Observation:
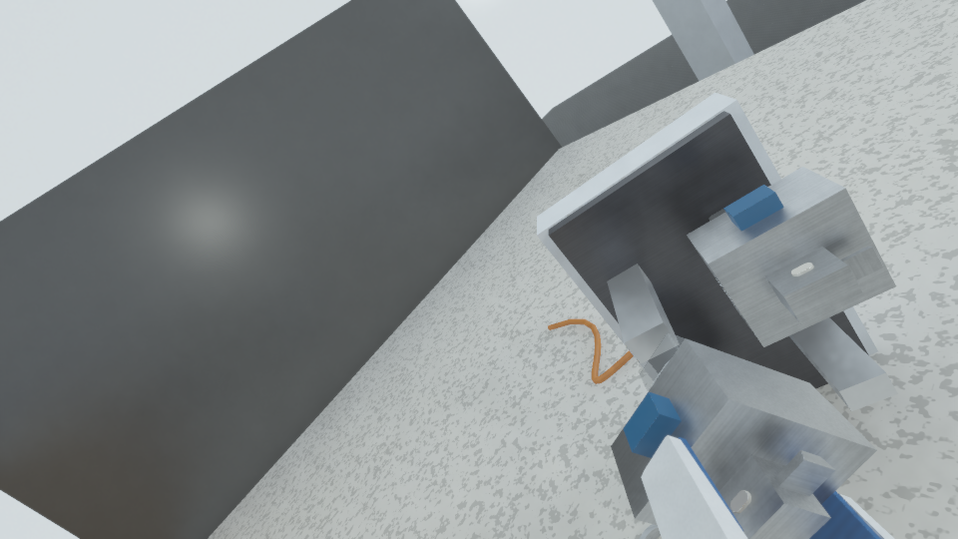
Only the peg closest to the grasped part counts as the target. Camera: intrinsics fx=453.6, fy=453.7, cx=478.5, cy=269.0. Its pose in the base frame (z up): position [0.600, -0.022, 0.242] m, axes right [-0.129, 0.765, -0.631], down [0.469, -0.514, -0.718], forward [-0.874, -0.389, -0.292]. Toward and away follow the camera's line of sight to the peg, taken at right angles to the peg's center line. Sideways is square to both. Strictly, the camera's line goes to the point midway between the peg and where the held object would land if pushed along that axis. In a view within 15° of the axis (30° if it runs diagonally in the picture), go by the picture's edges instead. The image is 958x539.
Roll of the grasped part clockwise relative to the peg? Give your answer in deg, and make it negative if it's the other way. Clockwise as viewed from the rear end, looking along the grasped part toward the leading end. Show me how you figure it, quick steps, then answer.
Across its leading end, its midline runs from [657, 381] to [687, 338]
Matched to the peg, that would run from [647, 375] to [697, 346]
So it's rolled about 30° counterclockwise
So: -30

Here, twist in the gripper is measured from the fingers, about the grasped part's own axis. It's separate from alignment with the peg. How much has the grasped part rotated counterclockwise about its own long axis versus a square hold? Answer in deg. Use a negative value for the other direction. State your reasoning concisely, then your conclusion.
Across its leading end, its midline runs from [657, 381] to [687, 338]
Square in the fingers, that would run from [657, 381] to [687, 338]
So it's rolled about 0°
So: 0

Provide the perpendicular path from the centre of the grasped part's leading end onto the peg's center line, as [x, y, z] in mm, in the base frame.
[0.1, -4.5, 2.3]

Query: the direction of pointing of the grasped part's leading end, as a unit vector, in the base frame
[-0.99, -0.13, 0.03]

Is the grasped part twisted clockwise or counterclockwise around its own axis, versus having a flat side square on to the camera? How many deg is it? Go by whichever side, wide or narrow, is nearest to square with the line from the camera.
34 degrees counterclockwise

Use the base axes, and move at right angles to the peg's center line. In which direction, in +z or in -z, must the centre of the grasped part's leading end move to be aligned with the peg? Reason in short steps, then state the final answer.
Move right ≈ -4.9 mm, along [-0.02, 0.97, -0.23]
Move away from the camera ≈ -1.2 mm, along [0.00, -0.23, -0.97]
z: -4.9 × -0.23 + -1.2 × -0.97 = 2.3 mm
So: +z

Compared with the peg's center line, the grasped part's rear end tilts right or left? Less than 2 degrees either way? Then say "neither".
right

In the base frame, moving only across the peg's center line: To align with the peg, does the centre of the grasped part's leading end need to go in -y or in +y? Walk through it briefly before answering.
Move right ≈ -4.9 mm, along [-0.02, 0.97, -0.23]
Move away from the camera ≈ -1.2 mm, along [0.00, -0.23, -0.97]
y: -4.9 × 0.97 + -1.2 × -0.23 = -4.5 mm
So: -y

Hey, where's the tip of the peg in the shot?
[651, 343]

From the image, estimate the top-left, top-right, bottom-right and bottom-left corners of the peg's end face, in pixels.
[624, 342], [663, 322], [679, 344], [640, 363]

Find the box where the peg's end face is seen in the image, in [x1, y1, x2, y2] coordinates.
[624, 322, 679, 363]

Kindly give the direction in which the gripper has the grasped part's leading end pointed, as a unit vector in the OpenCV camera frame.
[0.01, -0.42, 0.91]

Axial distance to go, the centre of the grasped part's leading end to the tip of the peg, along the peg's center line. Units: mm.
12.1 mm

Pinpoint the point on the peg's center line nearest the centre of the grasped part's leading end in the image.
[658, 362]

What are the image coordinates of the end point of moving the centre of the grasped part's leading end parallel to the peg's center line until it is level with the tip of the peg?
[664, 342]
